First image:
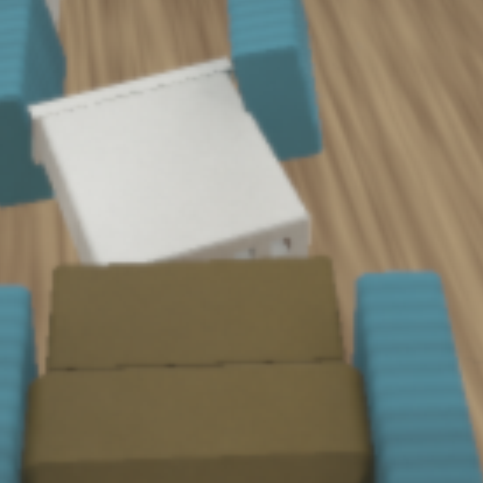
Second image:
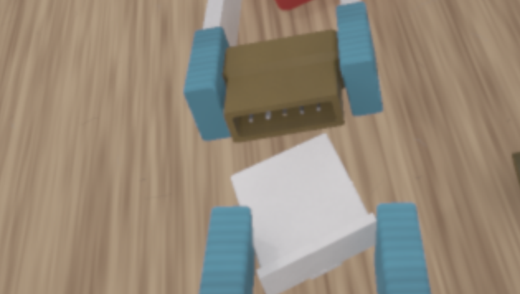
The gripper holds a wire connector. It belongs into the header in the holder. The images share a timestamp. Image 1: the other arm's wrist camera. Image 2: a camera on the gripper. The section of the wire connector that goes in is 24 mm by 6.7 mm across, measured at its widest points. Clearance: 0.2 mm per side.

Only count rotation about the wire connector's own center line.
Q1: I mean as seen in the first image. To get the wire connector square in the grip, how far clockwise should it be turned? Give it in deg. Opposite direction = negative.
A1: -13
